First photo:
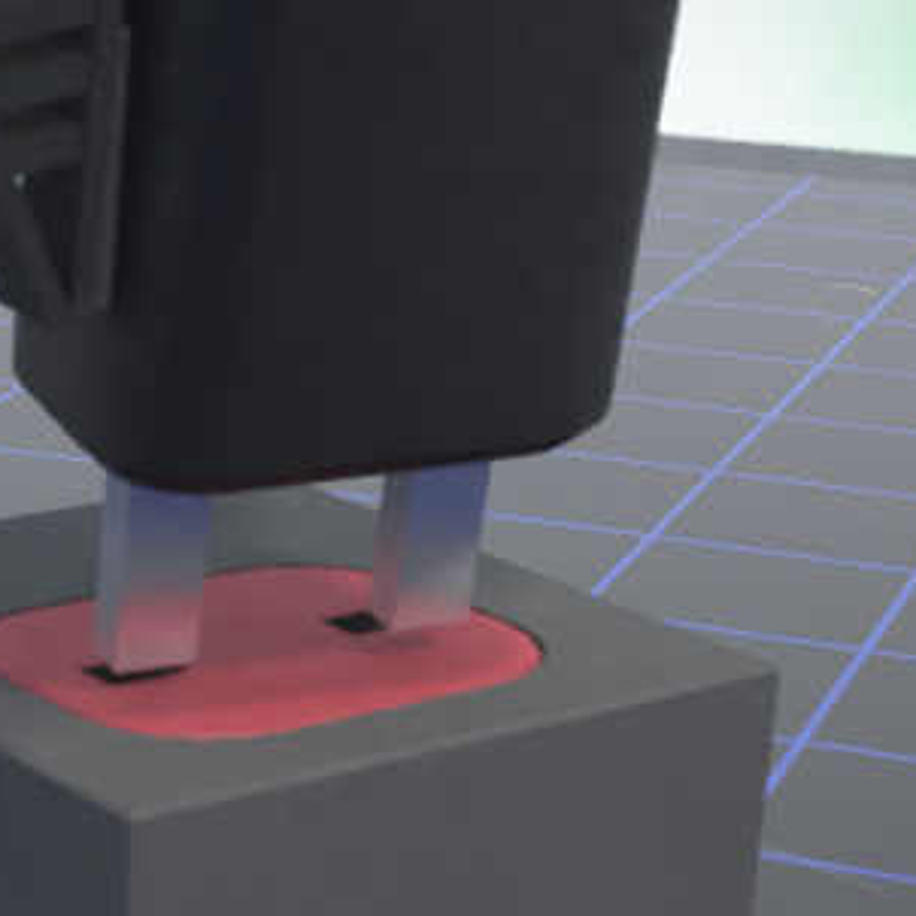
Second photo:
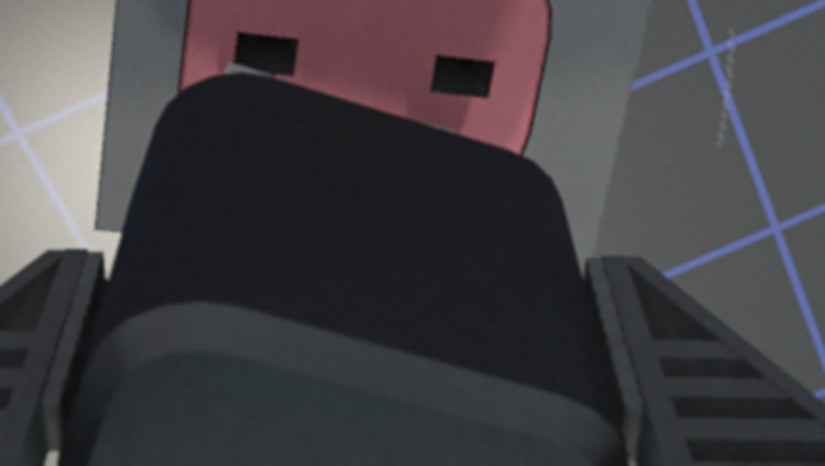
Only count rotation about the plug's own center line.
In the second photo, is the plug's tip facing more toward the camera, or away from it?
Away
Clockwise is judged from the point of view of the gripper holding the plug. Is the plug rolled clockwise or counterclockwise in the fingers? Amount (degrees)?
19° clockwise
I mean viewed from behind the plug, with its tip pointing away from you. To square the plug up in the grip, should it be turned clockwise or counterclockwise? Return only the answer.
Counterclockwise
